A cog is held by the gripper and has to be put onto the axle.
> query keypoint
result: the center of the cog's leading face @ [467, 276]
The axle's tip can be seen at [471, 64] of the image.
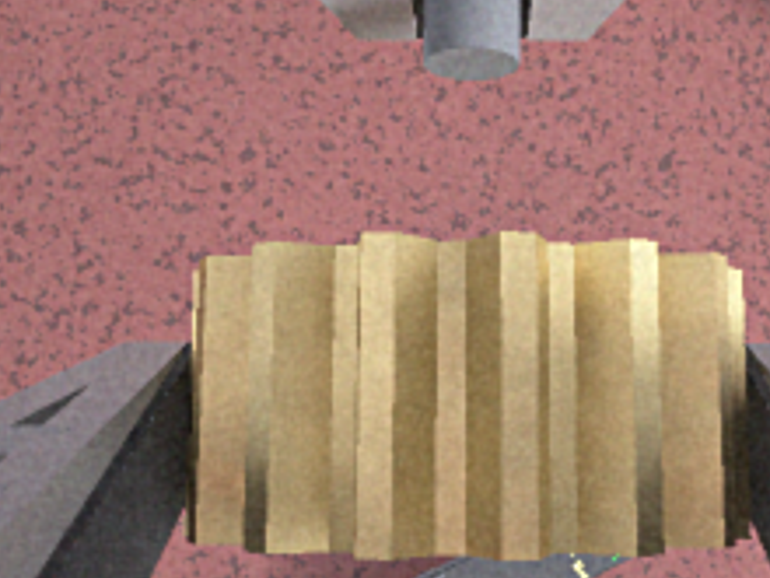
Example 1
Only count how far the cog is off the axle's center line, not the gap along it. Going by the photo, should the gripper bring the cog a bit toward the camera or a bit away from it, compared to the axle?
A bit toward the camera, 9.1 mm.

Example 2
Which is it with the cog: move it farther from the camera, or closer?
Move it closer to the camera, 9.1 mm.

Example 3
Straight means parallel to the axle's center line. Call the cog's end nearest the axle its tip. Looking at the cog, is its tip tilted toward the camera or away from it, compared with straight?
toward

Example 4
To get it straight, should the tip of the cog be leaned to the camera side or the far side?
Lean it 3° to the far side.

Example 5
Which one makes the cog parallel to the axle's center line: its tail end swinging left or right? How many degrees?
0 degrees

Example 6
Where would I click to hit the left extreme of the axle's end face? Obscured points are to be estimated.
[424, 64]

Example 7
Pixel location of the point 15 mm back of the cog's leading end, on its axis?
[466, 502]

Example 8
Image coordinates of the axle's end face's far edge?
[471, 80]

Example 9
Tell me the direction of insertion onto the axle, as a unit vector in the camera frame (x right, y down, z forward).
[0.00, -0.98, 0.22]

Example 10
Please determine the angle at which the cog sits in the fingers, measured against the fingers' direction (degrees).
65 degrees

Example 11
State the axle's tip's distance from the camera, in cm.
7.8 cm

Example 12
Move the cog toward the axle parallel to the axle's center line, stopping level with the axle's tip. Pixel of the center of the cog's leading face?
[467, 109]

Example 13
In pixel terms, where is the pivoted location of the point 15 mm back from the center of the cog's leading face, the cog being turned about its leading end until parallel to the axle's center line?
[466, 503]

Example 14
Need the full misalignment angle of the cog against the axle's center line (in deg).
3 degrees
